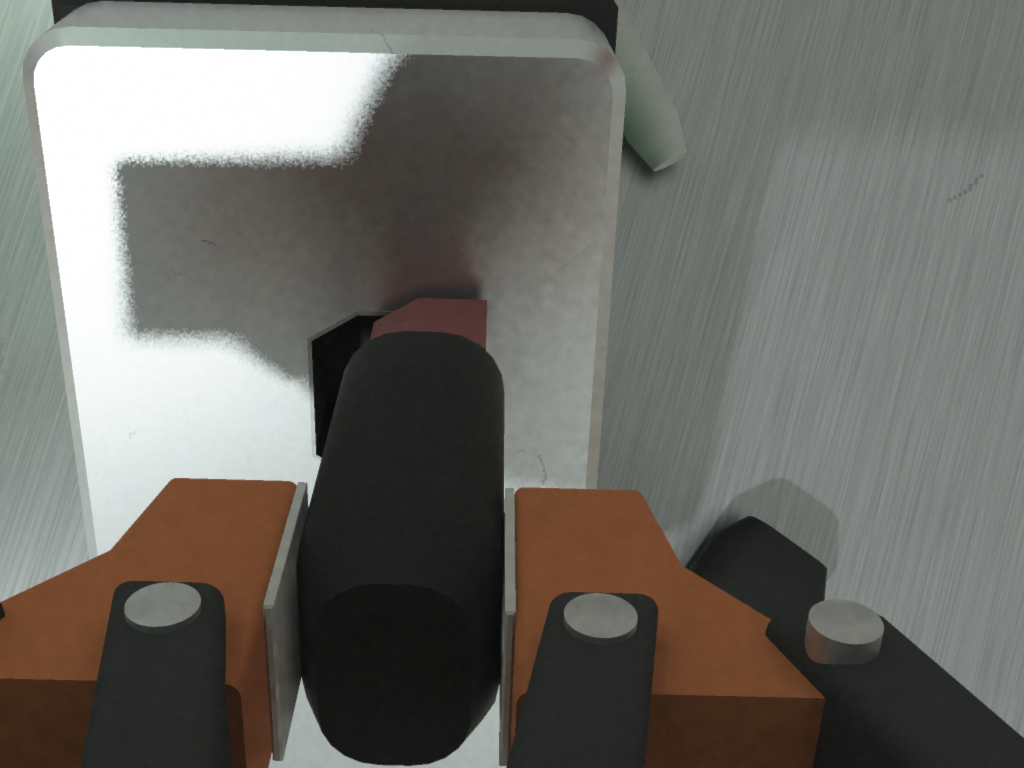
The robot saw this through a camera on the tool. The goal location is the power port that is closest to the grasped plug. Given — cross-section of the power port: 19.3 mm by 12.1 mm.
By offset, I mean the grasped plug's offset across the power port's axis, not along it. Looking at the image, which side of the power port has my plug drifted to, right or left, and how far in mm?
Right, 5.9 mm

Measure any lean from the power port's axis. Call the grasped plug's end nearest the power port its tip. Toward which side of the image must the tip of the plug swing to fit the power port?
Left

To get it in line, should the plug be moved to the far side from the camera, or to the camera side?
To the far side from the camera, 3.4 mm.

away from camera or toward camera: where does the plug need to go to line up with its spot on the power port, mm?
away from camera, 3.4 mm

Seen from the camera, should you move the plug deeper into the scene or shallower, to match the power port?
Deeper
